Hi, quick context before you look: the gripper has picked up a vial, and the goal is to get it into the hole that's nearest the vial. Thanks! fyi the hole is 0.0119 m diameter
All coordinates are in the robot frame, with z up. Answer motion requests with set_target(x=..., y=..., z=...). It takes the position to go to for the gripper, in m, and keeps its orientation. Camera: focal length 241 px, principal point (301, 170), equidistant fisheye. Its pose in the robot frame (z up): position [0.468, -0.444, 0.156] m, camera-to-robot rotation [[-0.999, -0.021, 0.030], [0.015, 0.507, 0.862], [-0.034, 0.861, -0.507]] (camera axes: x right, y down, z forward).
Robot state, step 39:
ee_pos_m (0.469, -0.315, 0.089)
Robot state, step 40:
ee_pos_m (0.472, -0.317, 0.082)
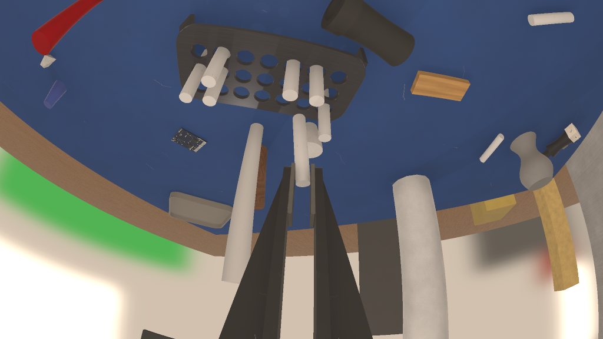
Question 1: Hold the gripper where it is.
set_target(x=0.472, y=-0.317, z=0.082)

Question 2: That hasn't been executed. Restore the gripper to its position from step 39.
set_target(x=0.469, y=-0.315, z=0.089)

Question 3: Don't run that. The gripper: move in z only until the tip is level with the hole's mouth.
set_target(x=0.472, y=-0.317, z=0.067)
